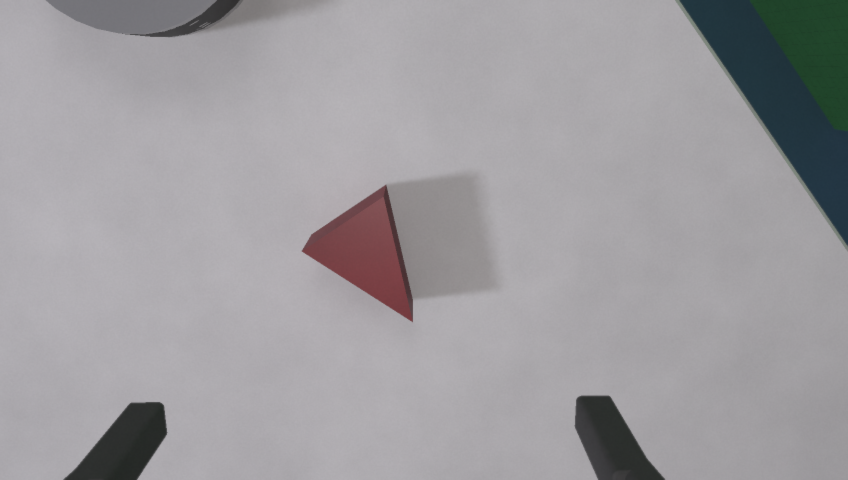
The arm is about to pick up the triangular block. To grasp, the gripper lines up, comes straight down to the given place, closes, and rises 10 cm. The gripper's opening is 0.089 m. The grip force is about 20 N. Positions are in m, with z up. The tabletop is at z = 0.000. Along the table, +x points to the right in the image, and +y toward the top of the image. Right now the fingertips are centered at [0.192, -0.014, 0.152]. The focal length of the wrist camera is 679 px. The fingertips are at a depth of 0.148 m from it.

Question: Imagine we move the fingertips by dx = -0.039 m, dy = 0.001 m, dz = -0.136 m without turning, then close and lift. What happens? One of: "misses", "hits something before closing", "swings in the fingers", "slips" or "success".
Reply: success
